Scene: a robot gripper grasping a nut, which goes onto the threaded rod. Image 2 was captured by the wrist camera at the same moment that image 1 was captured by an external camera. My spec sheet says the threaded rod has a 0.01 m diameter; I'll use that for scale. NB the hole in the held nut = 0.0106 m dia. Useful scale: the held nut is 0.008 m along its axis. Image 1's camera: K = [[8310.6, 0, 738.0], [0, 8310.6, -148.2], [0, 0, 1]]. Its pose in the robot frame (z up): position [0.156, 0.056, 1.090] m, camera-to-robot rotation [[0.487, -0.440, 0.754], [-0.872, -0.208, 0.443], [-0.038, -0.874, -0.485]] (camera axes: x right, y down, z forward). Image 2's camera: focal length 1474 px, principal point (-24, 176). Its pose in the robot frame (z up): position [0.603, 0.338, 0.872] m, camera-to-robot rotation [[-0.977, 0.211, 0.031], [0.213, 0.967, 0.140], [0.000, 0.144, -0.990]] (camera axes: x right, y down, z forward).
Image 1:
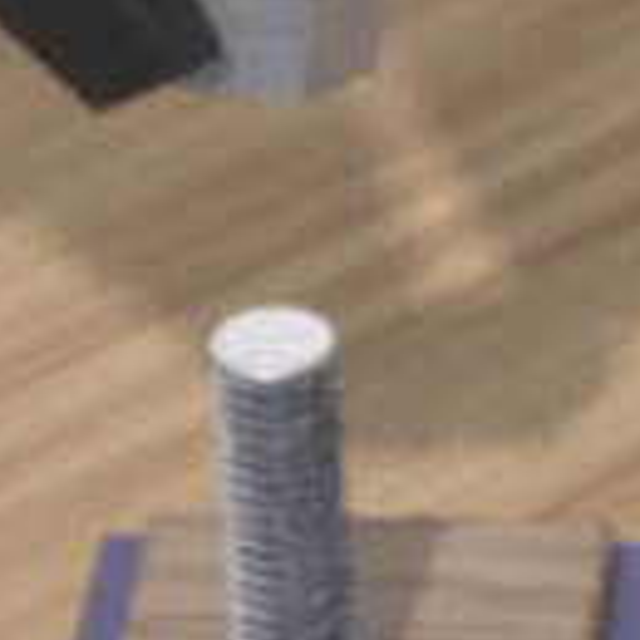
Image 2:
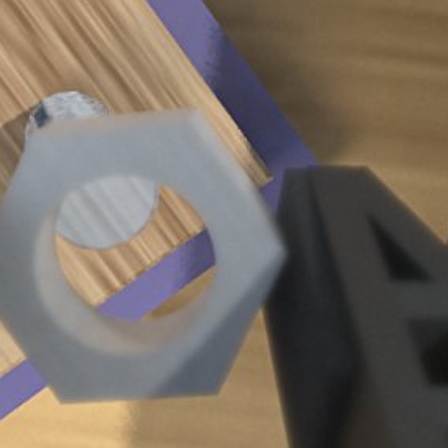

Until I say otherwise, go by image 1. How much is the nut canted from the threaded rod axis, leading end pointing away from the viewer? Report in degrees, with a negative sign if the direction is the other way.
-7.9

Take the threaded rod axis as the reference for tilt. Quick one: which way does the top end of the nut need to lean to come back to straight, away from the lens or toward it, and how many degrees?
Toward the lens, 7.9°

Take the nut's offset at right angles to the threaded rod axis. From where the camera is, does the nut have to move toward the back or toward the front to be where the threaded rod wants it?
back

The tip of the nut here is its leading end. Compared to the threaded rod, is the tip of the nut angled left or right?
Left.
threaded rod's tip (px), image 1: (271, 340)
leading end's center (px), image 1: (255, 57)
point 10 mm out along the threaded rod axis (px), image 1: (262, 228)
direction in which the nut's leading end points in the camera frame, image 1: [-0.09, 0.93, 0.35]
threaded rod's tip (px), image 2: (98, 192)
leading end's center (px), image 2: (137, 238)
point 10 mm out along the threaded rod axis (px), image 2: (109, 213)
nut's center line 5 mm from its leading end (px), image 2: (129, 254)
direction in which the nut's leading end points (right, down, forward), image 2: [0.19, -0.15, 0.97]
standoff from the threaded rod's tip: 25.4 mm
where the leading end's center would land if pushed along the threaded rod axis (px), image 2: (103, 180)
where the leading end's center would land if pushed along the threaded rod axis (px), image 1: (277, 346)
